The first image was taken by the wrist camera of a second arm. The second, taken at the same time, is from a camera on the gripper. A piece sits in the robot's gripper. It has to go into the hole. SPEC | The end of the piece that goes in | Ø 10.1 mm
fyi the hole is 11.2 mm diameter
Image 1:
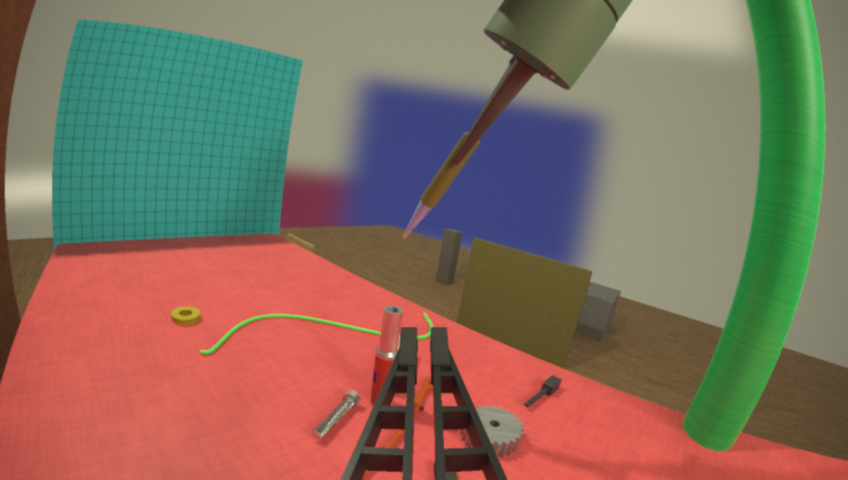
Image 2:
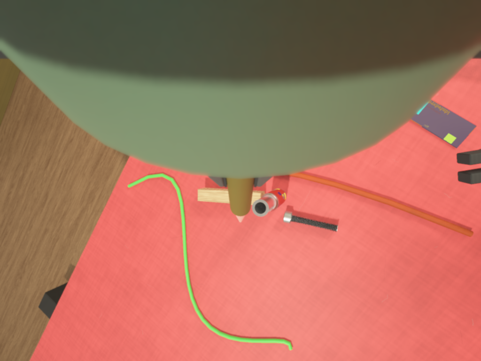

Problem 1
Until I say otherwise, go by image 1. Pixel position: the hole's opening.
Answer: (393, 309)

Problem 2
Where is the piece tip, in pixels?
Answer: (403, 238)

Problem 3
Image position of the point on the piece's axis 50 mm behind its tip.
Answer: (437, 188)

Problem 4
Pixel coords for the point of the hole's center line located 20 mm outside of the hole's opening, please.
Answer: (396, 287)

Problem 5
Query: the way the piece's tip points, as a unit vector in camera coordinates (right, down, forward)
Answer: [-0.51, 0.71, 0.48]

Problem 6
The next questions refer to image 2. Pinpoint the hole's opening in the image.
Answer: (260, 208)

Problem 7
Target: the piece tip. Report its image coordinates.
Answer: (240, 220)

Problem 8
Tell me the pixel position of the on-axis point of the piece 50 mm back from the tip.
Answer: (240, 199)

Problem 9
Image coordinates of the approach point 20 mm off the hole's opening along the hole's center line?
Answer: (254, 211)

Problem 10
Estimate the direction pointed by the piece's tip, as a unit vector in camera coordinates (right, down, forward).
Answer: [0.00, 0.38, 0.93]

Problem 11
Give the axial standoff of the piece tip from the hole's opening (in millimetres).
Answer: 61.0 mm

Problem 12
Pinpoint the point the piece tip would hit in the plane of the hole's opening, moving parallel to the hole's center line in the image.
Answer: (260, 208)

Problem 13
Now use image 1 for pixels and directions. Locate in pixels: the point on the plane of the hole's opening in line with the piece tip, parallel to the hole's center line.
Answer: (393, 309)

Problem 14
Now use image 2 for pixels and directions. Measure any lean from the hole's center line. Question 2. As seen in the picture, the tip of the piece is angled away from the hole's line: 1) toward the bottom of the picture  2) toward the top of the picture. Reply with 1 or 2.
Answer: 1

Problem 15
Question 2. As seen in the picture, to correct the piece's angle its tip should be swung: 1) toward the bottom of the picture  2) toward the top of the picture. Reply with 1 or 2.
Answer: 2
